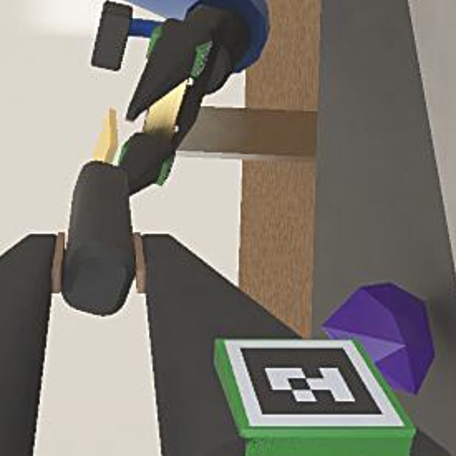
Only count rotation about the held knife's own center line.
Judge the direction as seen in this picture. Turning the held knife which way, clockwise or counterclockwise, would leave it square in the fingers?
counterclockwise

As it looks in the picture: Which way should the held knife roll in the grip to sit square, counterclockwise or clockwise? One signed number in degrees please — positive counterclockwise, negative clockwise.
18
